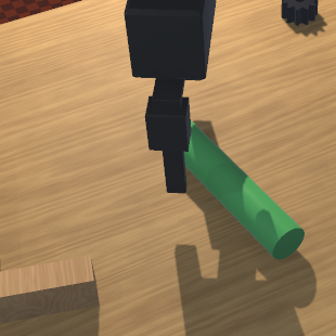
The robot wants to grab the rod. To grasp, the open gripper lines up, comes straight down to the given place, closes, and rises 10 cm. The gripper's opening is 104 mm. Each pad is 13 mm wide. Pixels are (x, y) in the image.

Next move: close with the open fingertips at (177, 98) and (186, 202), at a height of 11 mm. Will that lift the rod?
No.
